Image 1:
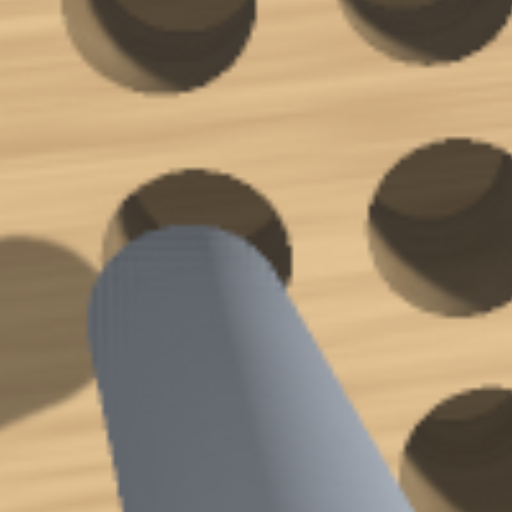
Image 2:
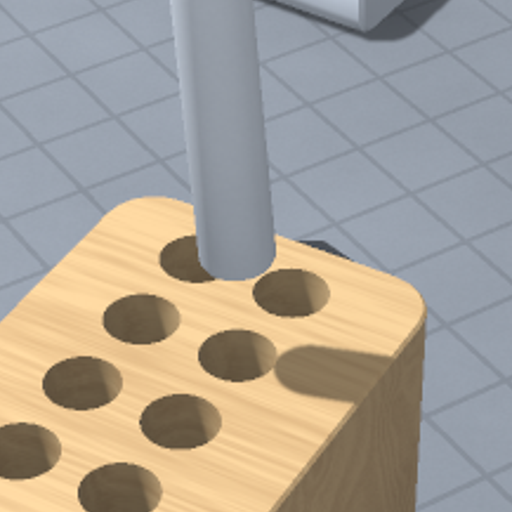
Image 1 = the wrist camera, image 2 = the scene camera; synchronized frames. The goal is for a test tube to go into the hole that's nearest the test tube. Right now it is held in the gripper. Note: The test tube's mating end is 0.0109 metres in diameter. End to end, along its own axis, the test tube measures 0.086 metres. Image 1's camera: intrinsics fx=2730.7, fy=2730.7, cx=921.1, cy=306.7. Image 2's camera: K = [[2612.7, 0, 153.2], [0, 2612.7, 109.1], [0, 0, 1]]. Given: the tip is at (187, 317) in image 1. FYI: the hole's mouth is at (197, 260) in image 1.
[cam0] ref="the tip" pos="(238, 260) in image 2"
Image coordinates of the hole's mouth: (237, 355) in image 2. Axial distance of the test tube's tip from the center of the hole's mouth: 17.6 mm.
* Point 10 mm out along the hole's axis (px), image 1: (192, 291)
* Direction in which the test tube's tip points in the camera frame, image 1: [-0.32, -0.19, 0.93]
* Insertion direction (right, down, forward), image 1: [-0.22, -0.20, 0.95]
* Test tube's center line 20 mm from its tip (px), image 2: (226, 141)
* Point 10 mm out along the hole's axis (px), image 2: (237, 302)
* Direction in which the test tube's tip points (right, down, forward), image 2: [0.10, 0.84, 0.53]
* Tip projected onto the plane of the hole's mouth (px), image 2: (238, 355)
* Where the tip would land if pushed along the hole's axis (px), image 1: (196, 260)

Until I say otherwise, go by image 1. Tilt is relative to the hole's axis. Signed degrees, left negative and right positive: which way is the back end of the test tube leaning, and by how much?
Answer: +6°
